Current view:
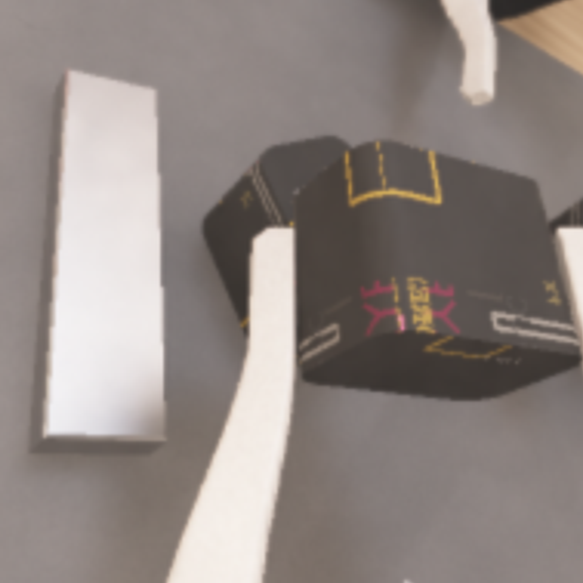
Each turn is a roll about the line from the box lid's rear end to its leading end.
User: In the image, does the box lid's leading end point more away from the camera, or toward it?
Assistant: Away

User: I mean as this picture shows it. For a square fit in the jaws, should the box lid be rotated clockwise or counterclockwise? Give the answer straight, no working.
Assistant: Counterclockwise
